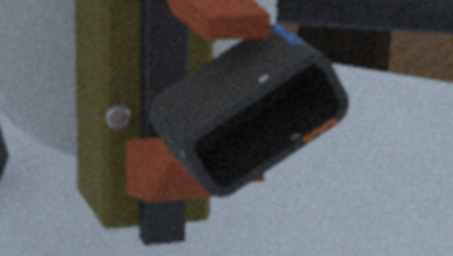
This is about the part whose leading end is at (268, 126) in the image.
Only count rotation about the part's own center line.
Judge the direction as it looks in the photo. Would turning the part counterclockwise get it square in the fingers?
No
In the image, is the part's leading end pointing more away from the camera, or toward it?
Toward
